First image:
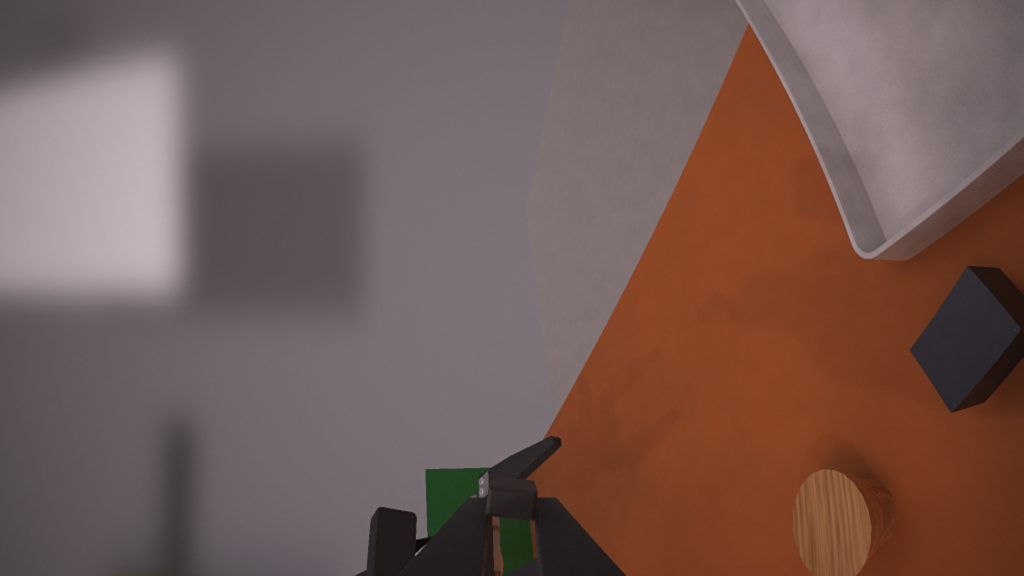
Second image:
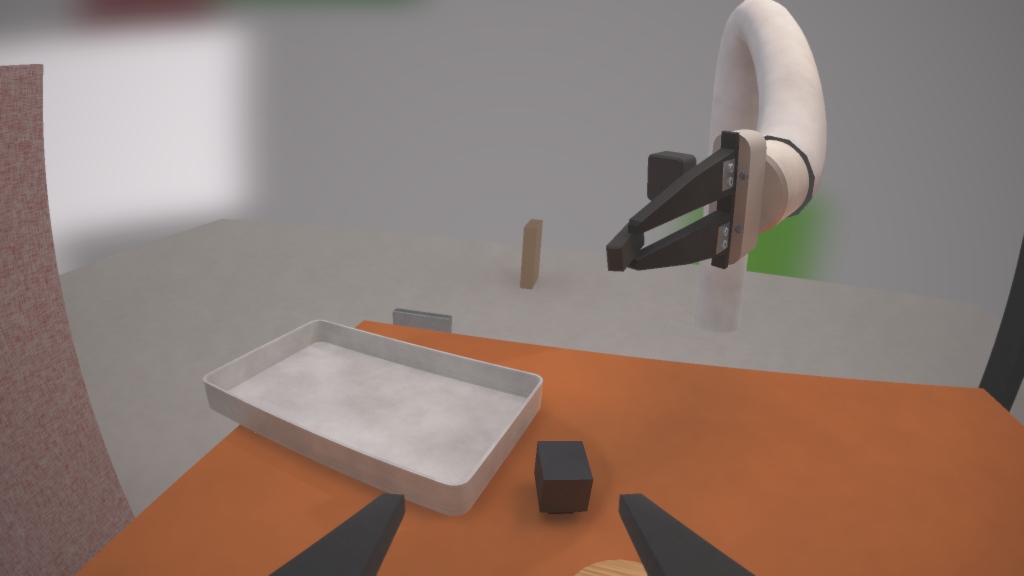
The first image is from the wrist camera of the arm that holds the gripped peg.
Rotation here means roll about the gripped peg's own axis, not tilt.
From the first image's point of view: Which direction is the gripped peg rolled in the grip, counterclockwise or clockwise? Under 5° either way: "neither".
clockwise
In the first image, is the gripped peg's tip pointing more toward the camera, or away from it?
away
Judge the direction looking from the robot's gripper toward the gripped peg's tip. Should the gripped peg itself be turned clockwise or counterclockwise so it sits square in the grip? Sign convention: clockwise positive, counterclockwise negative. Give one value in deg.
-6.3
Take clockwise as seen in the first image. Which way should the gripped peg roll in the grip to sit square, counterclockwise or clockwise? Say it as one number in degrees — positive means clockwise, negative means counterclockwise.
-6.3
